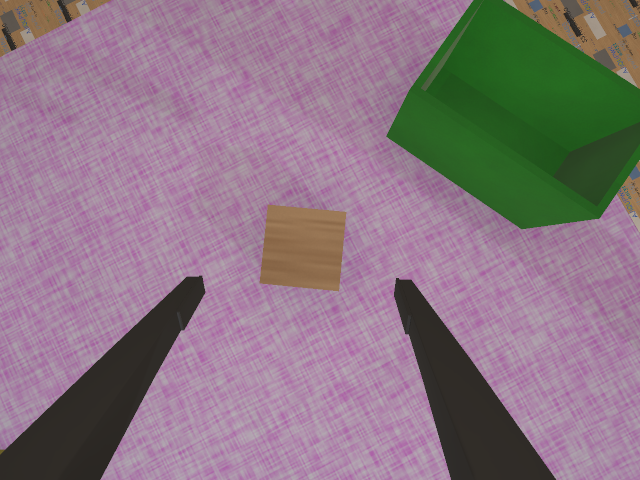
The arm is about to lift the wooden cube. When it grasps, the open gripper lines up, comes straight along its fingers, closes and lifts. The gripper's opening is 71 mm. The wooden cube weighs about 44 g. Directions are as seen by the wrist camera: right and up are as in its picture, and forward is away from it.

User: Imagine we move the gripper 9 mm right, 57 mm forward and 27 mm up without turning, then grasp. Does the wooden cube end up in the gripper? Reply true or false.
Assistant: true
